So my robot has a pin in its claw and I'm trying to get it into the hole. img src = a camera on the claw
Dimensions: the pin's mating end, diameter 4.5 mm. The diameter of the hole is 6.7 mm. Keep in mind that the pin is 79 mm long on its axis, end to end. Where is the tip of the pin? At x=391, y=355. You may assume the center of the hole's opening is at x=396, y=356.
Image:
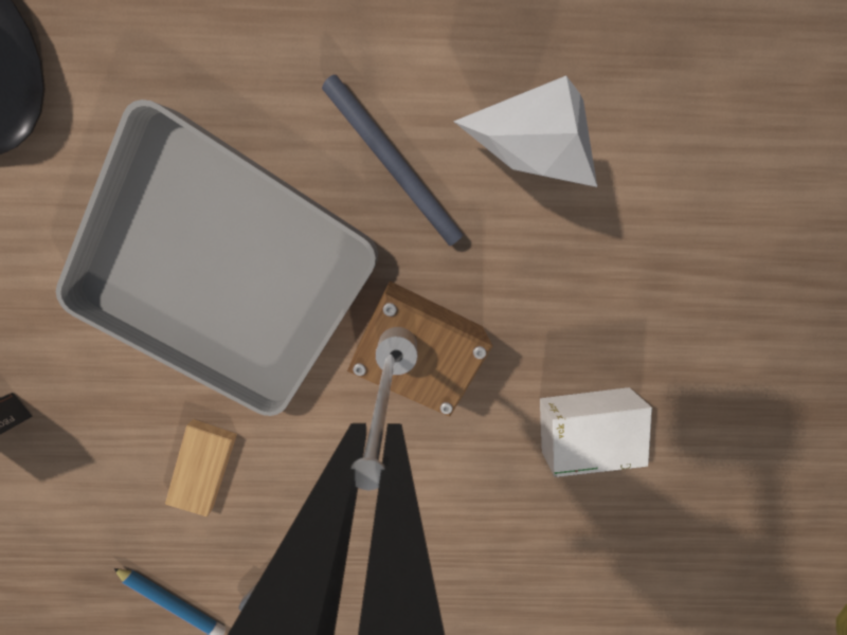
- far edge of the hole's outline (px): x=395, y=362
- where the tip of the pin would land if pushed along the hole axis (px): x=391, y=353
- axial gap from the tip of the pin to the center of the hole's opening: 1.5 mm

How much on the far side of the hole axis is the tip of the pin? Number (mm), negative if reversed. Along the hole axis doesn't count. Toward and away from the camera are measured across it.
-0.8
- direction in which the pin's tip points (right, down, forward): [-0.01, -0.29, 0.96]
